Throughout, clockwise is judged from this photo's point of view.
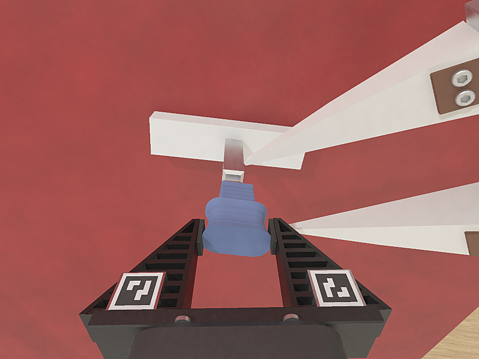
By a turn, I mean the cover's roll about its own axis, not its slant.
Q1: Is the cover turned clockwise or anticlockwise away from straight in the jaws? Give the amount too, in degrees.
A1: Clockwise, 10.3 degrees
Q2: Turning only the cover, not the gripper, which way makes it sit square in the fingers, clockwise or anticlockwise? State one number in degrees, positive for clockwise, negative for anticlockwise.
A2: -10.3
